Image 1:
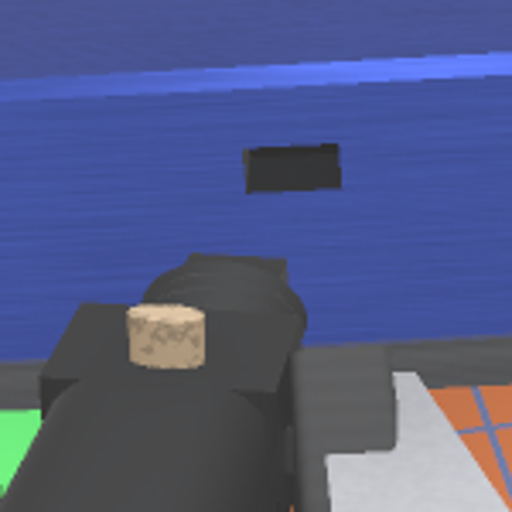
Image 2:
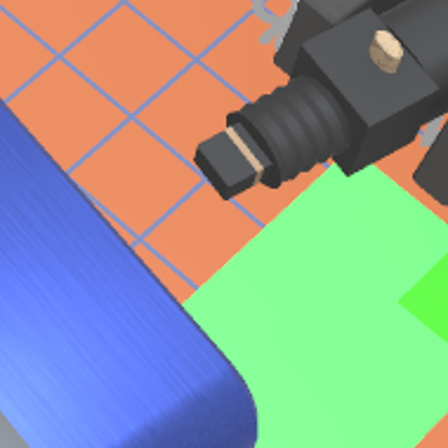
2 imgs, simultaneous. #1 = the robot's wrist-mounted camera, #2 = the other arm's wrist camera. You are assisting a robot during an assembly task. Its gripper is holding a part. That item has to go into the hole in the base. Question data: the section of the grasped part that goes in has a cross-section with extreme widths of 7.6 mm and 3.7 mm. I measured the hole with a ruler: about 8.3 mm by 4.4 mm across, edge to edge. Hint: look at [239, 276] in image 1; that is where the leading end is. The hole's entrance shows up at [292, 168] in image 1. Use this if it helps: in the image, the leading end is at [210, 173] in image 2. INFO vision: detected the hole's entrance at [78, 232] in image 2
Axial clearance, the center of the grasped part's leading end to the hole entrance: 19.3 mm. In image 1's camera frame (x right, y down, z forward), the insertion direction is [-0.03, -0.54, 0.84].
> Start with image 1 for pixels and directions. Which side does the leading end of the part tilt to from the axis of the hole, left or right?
right

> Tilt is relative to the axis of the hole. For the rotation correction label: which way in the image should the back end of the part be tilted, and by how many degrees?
Right, 7.5°

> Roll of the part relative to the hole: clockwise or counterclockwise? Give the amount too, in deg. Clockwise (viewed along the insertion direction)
clockwise, 3.6°

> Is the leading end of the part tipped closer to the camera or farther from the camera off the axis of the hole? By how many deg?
farther, 5.4°

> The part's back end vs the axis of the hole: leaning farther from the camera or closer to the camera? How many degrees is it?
closer, 5.4°
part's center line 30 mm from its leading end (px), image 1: [154, 483]
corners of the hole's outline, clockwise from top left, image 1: [241, 148], [338, 143], [342, 188], [246, 193]
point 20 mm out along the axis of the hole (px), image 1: [284, 293]
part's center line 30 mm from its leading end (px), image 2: [403, 69]
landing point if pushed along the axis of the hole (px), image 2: [97, 246]
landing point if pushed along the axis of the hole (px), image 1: [251, 156]
